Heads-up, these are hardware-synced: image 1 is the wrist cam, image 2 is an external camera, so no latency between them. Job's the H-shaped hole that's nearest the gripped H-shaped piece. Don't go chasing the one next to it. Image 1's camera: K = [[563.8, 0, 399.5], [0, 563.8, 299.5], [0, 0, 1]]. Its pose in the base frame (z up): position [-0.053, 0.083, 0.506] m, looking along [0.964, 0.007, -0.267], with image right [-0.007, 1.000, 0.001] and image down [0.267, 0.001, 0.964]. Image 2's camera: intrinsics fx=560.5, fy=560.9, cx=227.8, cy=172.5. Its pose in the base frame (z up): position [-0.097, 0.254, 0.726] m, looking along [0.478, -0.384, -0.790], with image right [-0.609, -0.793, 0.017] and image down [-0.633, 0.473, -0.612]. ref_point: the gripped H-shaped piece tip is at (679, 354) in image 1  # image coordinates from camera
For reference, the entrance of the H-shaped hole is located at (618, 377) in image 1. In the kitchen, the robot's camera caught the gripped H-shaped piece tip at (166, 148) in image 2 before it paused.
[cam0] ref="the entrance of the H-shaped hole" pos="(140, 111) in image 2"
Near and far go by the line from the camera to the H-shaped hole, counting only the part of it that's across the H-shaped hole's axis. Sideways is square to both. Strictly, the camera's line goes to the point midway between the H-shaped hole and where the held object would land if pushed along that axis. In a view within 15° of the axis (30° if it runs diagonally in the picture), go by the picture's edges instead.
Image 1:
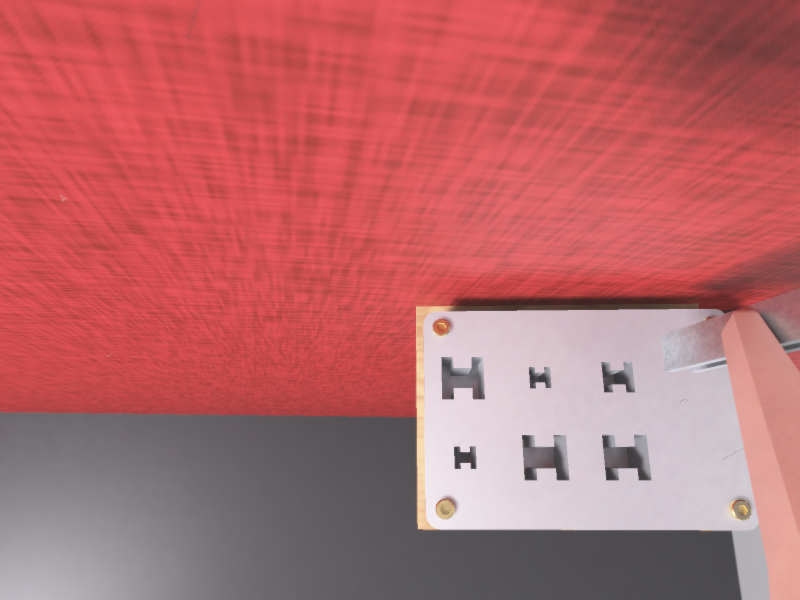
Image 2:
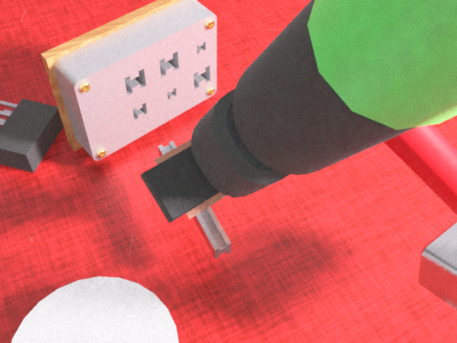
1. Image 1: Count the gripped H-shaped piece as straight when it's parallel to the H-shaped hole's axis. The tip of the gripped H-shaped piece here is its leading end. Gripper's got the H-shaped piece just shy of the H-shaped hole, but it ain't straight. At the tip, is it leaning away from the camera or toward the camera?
Toward
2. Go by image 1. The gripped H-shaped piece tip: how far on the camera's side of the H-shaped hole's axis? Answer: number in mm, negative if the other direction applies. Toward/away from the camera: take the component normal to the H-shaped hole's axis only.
-4.8
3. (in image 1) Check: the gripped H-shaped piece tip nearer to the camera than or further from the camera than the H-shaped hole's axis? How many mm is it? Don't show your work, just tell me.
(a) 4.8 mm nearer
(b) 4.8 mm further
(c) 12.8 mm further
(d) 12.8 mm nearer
b
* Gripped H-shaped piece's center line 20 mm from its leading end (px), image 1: (740, 337)
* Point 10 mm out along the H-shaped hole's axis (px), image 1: (629, 372)
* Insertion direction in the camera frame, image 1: [0.04, 0.27, 0.96]
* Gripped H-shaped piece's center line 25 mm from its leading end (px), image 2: (183, 180)
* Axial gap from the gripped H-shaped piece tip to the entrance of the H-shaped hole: 32.2 mm
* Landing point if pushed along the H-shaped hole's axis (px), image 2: (134, 116)
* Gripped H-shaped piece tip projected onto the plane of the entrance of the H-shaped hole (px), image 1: (632, 372)
